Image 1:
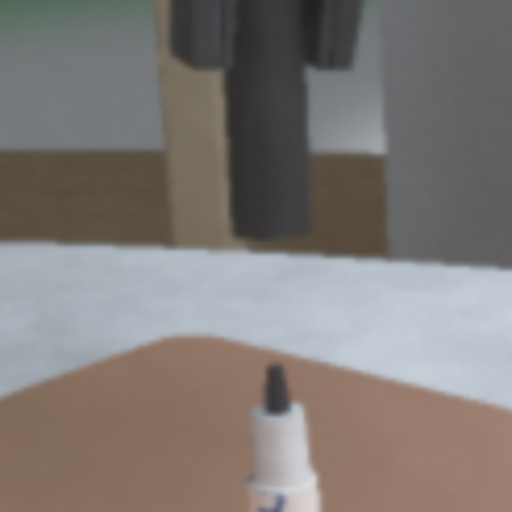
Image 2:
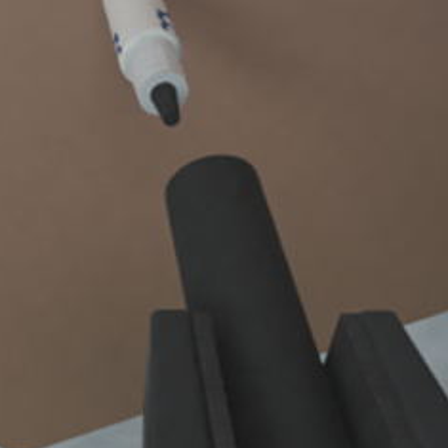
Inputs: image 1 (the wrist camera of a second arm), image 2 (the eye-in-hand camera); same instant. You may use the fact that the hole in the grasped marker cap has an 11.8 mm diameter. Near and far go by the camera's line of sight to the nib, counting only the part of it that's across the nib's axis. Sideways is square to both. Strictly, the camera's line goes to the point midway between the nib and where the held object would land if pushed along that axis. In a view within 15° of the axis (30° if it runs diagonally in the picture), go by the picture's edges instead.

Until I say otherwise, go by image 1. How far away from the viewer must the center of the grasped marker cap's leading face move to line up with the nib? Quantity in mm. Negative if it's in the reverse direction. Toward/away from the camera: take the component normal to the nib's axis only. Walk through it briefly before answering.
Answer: Image 1: leading end at (271, 234), nib at (274, 366)
Image 2: leading end at (211, 189), nib at (172, 119)
Let g be the gap along the axis, d the offset away from image 1's camera, and s the offset to the right in image 1
s ≈ 1.0 mm
In image 1 it looks 24.3 mm out along the axis: 0.95 g + 0.32 d = 24.3
In image 2 it looks 2.3 mm across the axis (right is positive): -0.62 d - 0.79 s = 2.3
Solving: g = 27.3 mm, d = -5.0 mm
=> 5.0

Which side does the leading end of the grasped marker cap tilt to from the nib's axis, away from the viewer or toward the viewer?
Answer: toward
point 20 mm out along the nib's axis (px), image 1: (268, 266)
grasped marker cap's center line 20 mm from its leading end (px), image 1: (266, 125)
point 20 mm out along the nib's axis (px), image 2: (194, 184)
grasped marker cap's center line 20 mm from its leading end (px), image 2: (237, 286)
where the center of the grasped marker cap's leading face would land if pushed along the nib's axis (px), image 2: (177, 96)
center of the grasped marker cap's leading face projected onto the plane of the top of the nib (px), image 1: (280, 374)

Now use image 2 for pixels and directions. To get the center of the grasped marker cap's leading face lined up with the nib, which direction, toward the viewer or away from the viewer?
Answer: away

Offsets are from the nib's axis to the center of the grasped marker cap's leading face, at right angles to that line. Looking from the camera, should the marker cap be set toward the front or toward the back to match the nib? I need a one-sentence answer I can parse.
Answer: It should be set toward the back.
